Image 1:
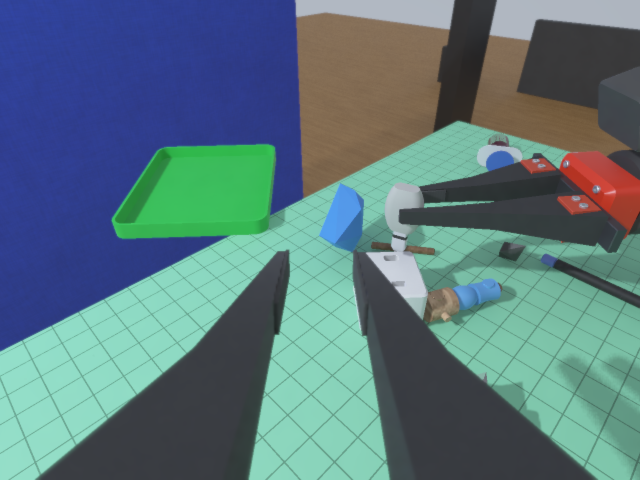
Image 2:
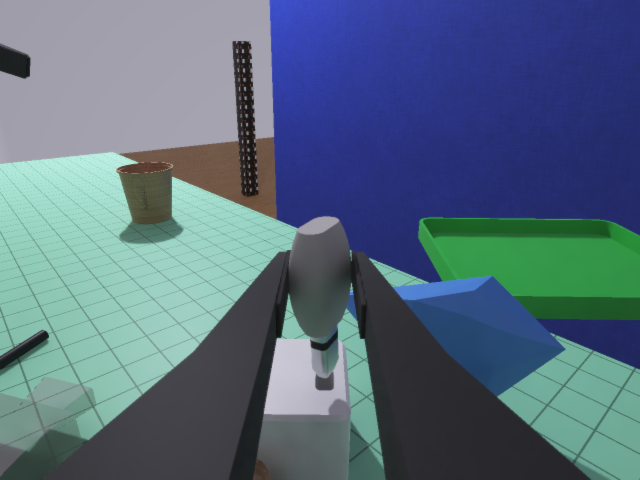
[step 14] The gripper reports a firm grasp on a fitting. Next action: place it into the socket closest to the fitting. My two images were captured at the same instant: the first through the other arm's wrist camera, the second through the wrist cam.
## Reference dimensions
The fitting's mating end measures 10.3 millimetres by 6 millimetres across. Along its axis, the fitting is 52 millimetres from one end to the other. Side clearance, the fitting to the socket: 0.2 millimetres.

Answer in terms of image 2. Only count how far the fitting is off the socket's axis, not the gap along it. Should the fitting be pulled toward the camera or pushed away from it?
pushed

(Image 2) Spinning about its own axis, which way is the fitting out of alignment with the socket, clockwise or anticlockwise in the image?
It's out clockwise.

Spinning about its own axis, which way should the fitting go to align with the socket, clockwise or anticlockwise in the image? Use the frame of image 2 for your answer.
It should go anticlockwise.

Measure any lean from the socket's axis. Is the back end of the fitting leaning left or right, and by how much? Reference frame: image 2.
Left, 3°

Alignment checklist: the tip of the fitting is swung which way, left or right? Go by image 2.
right

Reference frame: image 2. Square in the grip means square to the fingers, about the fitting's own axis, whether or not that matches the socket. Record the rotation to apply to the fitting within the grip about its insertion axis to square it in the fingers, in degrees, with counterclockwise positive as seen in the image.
+29°
